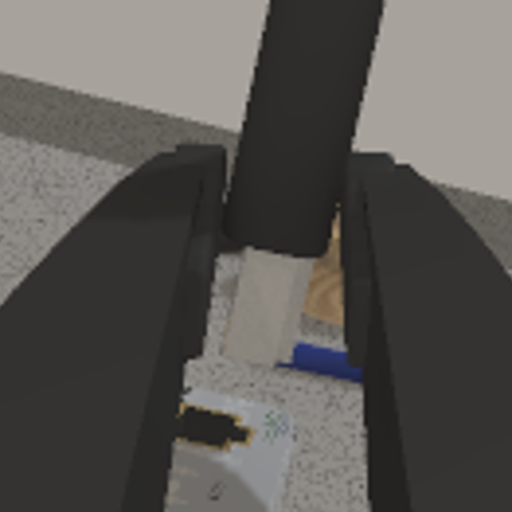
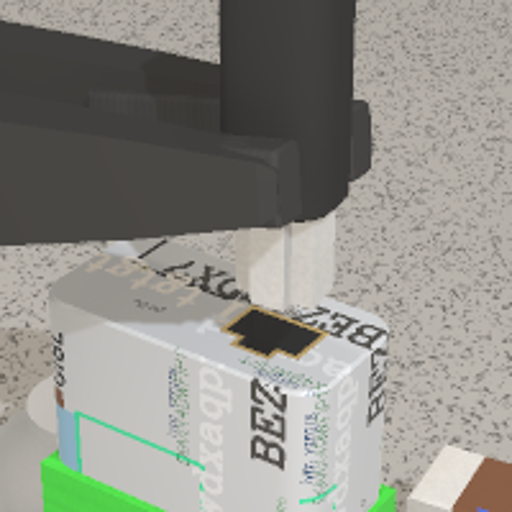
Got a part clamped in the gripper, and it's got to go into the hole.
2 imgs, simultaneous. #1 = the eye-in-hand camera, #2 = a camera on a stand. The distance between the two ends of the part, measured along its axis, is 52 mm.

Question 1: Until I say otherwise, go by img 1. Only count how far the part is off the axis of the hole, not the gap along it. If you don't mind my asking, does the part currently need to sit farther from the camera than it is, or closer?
closer
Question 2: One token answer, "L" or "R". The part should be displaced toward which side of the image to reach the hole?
L
